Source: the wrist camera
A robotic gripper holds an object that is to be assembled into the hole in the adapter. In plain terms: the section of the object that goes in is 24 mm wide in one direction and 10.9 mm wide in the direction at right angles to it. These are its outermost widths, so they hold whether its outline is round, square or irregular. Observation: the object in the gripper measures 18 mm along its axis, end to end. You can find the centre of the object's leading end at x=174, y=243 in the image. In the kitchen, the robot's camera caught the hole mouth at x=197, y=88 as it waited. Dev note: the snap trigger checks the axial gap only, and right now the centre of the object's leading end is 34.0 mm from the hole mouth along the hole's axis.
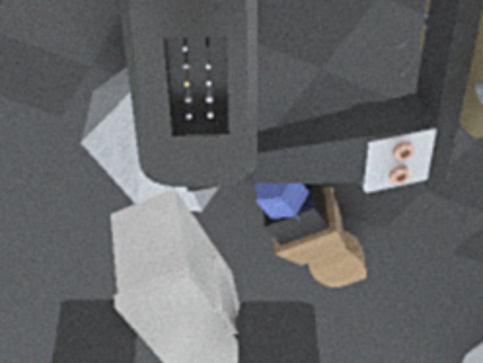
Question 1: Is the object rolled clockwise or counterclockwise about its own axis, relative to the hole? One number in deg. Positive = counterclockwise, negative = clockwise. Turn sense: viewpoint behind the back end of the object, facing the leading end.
21

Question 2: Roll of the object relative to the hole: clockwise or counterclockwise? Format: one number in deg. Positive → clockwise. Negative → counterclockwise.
-21

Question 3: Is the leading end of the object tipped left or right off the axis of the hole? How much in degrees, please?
9 degrees left

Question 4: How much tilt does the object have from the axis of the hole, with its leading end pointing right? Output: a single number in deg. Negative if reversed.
-9

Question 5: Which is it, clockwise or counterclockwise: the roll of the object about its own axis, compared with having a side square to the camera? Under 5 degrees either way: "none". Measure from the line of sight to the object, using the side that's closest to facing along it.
counterclockwise

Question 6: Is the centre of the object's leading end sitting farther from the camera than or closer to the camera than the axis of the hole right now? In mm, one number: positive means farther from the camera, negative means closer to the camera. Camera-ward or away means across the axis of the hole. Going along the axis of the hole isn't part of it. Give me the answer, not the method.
5

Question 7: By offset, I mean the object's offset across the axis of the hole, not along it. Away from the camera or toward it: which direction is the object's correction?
Toward the camera.

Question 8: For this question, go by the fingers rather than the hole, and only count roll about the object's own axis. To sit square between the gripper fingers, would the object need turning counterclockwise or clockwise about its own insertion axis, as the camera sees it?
Clockwise

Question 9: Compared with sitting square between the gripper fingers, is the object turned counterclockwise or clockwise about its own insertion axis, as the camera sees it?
Counterclockwise
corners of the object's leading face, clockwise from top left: x=110, y=213, x=174, y=186, x=231, y=270, x=173, y=293
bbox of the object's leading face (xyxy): [110, 186, 231, 293]
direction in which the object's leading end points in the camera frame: [-0.17, -0.61, 0.78]
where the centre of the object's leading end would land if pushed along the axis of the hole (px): x=179, y=106
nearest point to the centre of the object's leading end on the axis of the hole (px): x=196, y=225
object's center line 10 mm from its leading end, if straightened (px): x=172, y=294
